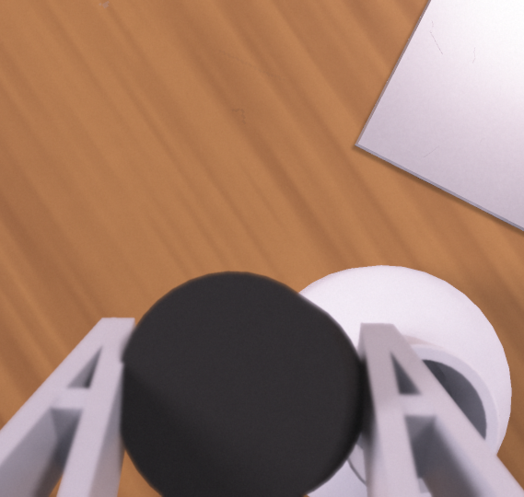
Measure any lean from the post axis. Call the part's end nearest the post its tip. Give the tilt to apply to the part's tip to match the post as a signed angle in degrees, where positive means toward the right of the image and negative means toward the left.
-15.8°

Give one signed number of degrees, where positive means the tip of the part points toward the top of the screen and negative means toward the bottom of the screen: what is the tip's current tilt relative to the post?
-9.6

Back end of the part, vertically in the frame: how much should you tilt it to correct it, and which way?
9.6°, down

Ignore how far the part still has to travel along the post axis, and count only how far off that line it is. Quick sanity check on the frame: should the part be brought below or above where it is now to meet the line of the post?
Below

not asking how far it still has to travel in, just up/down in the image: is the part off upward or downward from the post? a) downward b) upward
b

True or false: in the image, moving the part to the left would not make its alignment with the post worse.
False
